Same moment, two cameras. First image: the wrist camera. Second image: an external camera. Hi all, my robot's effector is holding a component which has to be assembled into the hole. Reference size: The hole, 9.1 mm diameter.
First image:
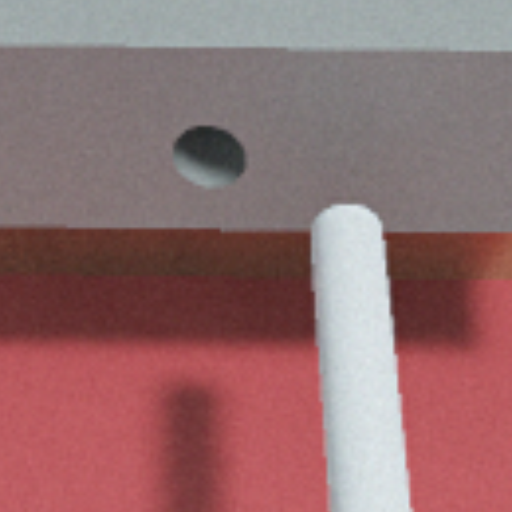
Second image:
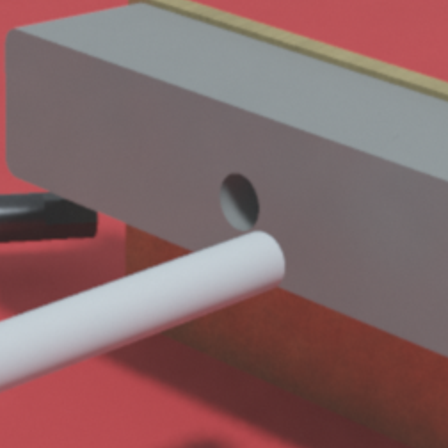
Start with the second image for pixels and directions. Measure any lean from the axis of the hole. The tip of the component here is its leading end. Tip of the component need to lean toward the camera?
Yes

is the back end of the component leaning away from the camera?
no

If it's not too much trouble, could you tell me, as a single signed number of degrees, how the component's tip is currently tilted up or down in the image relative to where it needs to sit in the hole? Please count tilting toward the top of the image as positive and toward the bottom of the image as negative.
+2°

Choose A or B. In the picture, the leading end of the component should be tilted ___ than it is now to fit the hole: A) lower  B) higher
A

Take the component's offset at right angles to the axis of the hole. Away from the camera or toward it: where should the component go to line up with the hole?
Away from it

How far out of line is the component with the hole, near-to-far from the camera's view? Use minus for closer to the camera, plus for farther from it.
-14 mm

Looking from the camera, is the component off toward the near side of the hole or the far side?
Near side

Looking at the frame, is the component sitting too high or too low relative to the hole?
Too low

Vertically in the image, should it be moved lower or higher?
Higher
